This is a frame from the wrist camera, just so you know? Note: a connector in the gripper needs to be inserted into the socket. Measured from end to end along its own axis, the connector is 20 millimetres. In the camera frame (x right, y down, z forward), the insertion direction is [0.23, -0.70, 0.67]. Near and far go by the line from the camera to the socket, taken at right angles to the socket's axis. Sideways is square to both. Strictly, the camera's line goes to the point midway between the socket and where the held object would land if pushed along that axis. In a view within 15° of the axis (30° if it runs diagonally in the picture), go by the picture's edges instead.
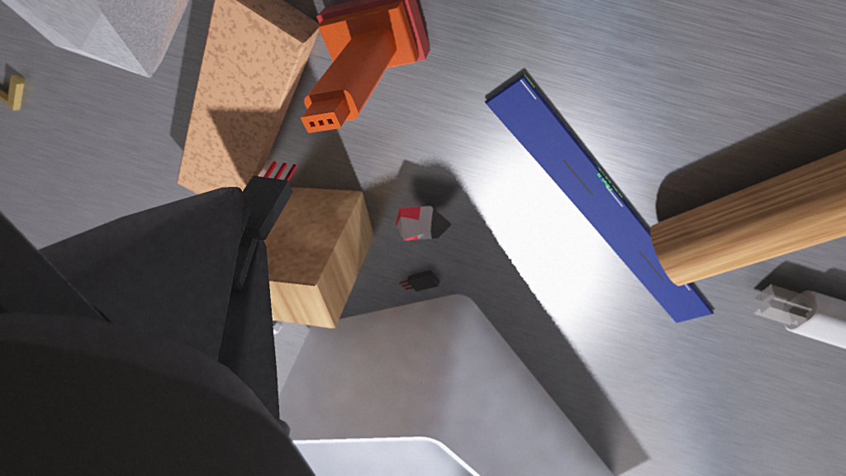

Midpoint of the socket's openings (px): (320, 122)
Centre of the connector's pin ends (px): (285, 164)
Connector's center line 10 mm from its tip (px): (265, 195)
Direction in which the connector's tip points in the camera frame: [0.26, -0.78, 0.57]
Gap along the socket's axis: 1.37 cm
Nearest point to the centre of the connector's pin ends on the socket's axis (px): (298, 155)
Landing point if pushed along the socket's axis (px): (308, 131)
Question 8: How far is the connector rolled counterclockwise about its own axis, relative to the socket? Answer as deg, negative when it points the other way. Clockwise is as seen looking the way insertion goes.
-14
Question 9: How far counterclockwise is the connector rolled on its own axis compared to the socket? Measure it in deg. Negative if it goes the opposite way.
-14
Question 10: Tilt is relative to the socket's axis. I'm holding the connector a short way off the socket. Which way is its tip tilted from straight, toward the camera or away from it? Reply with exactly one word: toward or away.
toward
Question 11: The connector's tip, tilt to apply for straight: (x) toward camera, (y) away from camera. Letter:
y
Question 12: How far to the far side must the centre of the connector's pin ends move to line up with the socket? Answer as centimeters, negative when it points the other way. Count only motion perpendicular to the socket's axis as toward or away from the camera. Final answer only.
-0.45
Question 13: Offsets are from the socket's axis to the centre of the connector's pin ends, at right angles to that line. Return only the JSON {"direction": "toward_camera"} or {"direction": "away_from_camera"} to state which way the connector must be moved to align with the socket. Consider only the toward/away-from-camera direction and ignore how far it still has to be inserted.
{"direction": "toward_camera"}
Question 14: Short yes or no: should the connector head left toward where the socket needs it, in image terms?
No
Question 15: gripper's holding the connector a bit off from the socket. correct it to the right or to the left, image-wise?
to the right
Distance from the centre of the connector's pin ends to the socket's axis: 0.47 cm
